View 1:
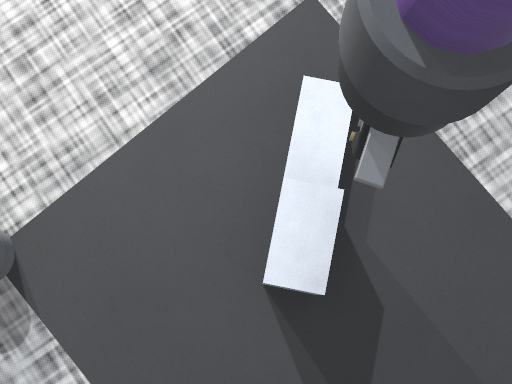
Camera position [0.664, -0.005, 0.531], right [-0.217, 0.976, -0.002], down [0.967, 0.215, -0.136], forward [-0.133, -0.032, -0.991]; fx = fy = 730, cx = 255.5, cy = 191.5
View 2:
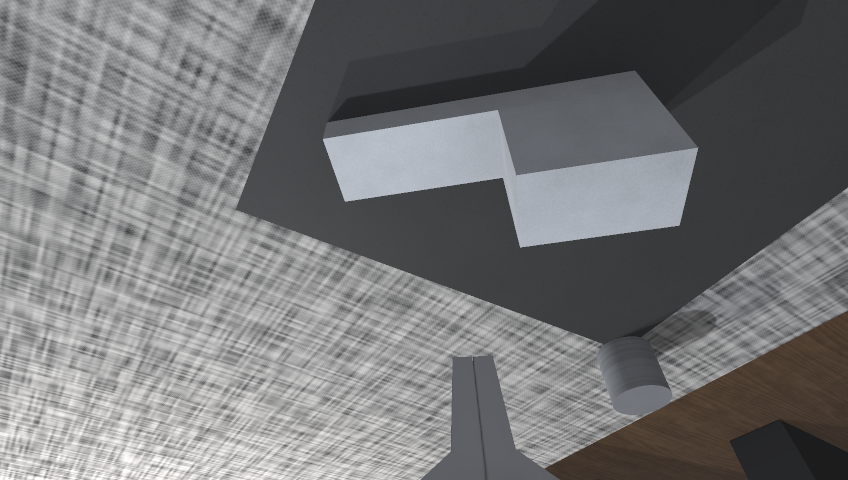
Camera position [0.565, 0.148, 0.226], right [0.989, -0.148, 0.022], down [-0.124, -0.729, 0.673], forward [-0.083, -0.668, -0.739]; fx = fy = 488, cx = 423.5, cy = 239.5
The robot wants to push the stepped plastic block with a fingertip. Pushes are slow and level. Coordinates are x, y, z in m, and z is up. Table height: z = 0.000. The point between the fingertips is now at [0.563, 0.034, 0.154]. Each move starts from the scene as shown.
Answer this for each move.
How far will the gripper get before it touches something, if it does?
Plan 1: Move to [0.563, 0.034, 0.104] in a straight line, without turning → All the way
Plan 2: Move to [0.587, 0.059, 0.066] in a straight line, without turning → All the way
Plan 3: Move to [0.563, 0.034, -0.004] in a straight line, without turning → About 0.121 m
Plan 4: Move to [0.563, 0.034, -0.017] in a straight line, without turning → About 0.120 m
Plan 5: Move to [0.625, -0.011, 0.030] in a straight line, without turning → About 0.100 m
